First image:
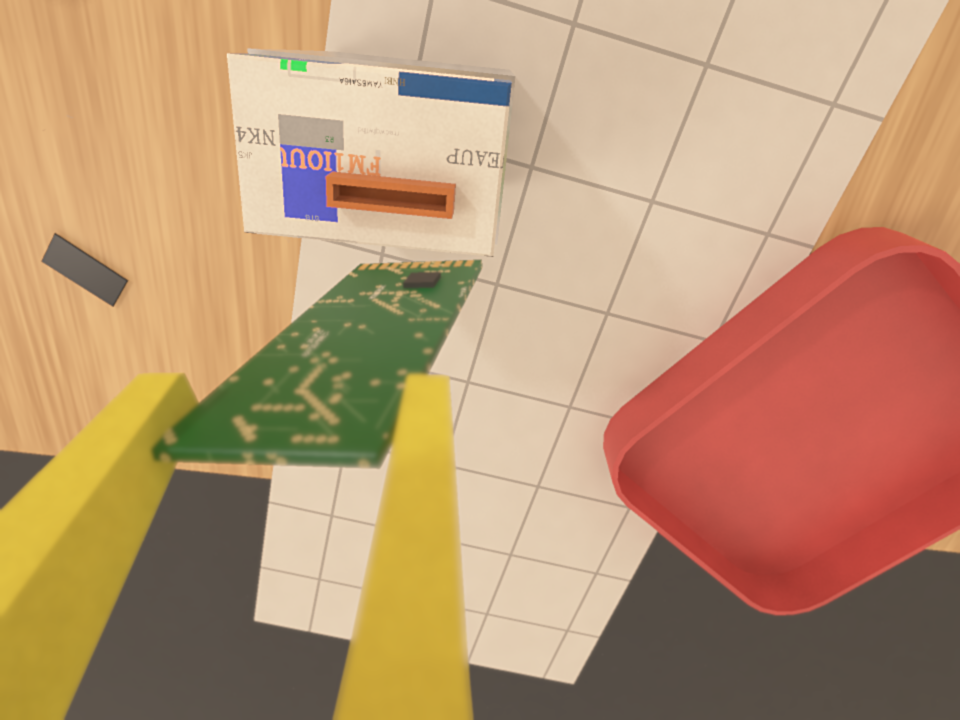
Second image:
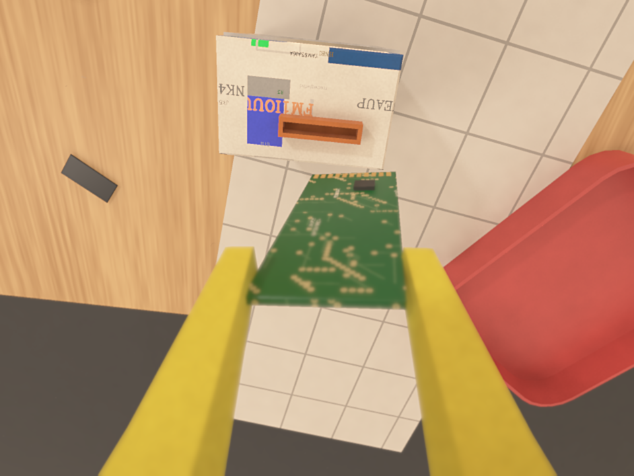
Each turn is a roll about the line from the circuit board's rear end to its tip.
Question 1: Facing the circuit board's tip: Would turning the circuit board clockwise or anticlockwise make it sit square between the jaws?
Anticlockwise
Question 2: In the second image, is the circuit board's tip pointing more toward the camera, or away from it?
Away
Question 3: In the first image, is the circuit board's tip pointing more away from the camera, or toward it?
Away
